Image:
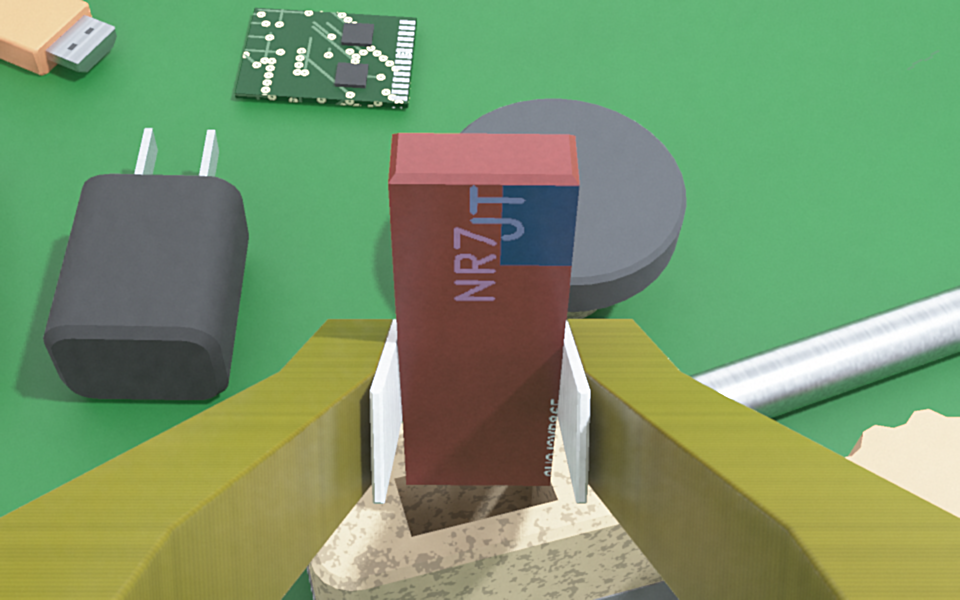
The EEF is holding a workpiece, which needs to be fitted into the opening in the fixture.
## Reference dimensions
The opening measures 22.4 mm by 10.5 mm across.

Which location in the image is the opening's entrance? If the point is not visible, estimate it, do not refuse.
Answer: (475, 489)

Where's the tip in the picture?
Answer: (478, 464)

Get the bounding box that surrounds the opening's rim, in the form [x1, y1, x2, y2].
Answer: [393, 444, 558, 537]

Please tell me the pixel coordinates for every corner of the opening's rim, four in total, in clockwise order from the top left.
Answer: (393, 478), (535, 444), (558, 500), (411, 537)

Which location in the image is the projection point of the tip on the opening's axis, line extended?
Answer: (476, 458)

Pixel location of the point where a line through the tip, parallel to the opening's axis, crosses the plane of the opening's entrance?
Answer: (477, 495)

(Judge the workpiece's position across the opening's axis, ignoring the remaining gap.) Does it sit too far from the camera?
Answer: No.

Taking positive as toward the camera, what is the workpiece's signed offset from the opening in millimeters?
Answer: +1.0 mm

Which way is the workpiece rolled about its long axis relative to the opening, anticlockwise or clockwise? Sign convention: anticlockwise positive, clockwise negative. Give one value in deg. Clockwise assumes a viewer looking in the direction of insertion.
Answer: -17

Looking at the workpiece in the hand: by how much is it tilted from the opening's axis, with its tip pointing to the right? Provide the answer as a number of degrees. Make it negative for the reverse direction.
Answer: 0
